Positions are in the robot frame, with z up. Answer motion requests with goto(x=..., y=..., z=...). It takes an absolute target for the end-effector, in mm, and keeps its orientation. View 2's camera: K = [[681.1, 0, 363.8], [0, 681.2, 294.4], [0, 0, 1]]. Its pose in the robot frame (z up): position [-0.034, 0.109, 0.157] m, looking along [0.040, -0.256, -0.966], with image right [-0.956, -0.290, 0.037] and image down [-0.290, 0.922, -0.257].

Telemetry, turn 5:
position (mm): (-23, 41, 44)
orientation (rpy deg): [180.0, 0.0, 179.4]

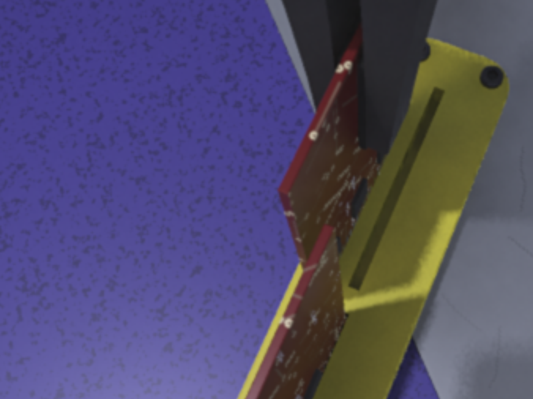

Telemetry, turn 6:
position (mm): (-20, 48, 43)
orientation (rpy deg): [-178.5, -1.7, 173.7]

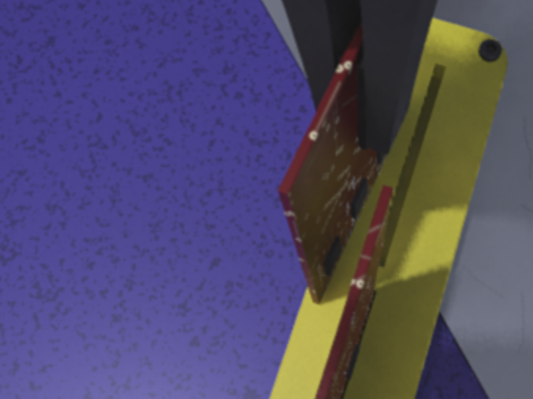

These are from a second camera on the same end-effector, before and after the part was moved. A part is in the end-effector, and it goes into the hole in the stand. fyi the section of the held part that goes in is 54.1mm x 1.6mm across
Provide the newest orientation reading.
[-178.5, -1.7, 173.7]
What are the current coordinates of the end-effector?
(-20, 48, 43)
